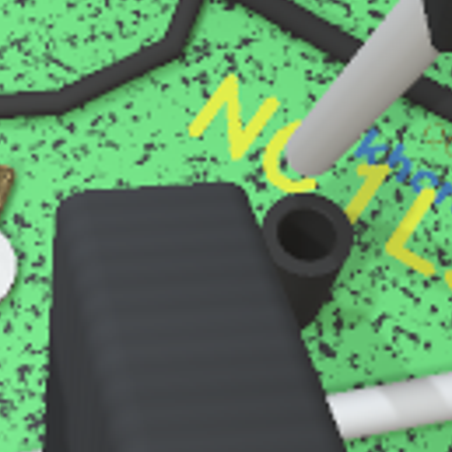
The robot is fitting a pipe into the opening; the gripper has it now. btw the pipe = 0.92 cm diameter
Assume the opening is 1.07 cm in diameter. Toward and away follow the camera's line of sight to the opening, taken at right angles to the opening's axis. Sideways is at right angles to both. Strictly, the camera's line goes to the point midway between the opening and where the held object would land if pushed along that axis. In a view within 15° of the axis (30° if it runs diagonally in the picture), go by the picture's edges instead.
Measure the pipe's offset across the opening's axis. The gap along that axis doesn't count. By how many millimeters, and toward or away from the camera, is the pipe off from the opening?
10 mm away from the camera.
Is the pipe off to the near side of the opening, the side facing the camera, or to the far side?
far
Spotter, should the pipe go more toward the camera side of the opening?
Yes
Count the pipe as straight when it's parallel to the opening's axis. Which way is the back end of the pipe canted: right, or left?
It's canted right.
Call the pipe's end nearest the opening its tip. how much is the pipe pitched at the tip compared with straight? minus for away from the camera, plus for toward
-12°
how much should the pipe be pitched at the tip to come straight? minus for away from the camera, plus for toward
+12°
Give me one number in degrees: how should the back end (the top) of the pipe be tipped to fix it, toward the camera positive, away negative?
-12°
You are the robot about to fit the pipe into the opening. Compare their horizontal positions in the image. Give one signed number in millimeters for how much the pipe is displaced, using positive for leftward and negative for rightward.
+5 mm
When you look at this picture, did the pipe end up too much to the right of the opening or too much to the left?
left
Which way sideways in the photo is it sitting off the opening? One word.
left
